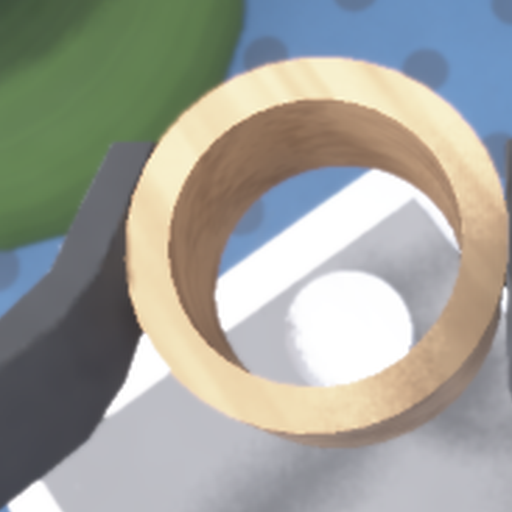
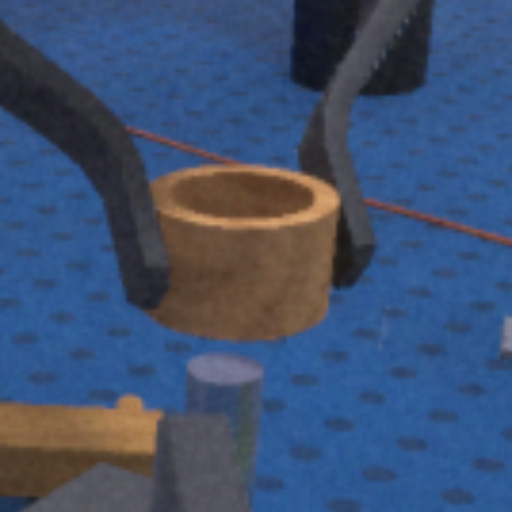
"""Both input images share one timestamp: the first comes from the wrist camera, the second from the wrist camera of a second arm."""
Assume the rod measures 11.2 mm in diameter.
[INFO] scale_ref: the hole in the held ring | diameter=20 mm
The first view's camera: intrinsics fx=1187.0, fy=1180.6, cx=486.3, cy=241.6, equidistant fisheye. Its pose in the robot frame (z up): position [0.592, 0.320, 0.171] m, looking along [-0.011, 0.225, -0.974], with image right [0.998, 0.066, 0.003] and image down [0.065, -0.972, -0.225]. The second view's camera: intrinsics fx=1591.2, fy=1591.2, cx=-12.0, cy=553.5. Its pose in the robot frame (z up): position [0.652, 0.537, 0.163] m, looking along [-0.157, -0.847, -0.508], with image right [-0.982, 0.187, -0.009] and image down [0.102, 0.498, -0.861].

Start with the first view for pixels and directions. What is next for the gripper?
It's lined up and straight, so slide it straight on.
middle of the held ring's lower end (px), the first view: (339, 285)
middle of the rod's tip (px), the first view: (347, 334)
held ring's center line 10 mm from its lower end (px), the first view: (324, 258)
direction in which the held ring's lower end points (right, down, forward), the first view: [-0.01, 0.23, 0.97]
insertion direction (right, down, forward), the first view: [0.00, 0.23, 0.97]
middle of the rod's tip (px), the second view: (225, 368)
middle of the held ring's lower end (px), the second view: (233, 304)
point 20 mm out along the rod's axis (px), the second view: (235, 235)
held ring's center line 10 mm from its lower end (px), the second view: (238, 236)
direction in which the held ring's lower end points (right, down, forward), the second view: [0.01, 0.86, 0.52]
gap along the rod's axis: 10.7 mm
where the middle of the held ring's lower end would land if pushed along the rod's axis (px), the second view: (228, 374)
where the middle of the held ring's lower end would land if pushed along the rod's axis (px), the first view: (353, 308)
